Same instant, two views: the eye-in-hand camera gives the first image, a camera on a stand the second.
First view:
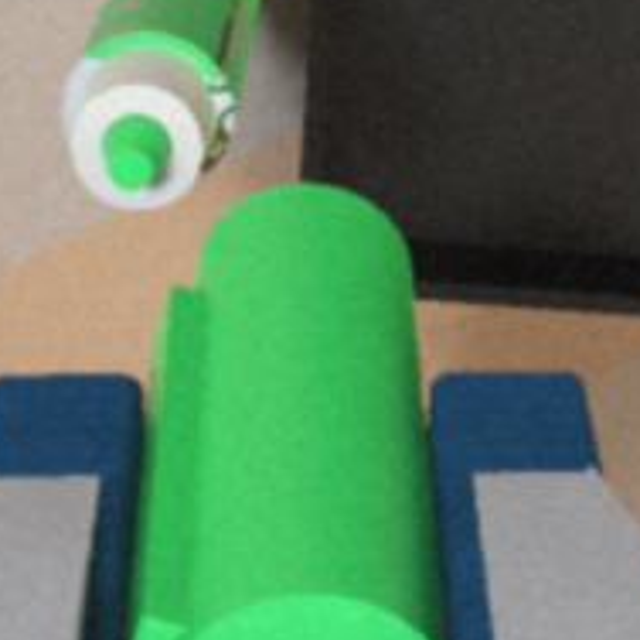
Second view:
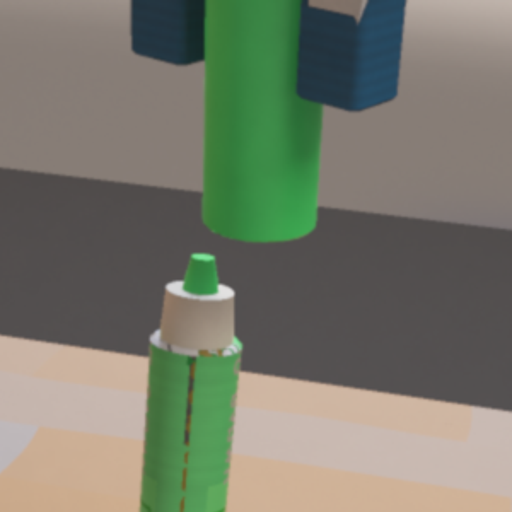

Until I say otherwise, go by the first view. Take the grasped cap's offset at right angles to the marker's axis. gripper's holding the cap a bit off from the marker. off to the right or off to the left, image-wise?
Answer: to the right
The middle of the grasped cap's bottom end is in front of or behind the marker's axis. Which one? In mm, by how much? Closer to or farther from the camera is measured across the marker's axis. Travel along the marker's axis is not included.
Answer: Behind, 2 mm
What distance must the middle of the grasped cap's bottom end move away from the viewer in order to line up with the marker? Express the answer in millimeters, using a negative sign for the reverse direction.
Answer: -2
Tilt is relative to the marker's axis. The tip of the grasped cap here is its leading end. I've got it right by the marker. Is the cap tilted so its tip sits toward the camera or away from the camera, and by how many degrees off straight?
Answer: Tip toward the camera, 8.1°
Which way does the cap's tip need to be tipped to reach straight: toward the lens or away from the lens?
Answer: Away from the lens, by 8.1°.
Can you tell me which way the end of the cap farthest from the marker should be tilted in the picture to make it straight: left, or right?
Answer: Left
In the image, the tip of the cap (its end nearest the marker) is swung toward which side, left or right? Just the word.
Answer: left
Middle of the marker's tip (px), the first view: (129, 169)
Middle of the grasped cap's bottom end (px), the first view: (303, 277)
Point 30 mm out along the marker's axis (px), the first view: (75, 338)
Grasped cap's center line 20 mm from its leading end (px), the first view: (305, 444)
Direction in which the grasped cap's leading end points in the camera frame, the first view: [-0.03, -0.39, 0.92]
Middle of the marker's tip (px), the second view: (202, 257)
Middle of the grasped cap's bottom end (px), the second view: (259, 222)
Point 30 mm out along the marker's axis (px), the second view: (220, 38)
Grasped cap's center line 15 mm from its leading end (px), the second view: (263, 110)
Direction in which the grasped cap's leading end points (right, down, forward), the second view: [-0.04, 0.80, 0.59]
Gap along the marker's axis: 8 mm
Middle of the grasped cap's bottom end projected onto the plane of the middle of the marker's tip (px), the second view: (253, 282)
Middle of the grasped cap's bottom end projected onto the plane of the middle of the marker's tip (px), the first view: (307, 233)
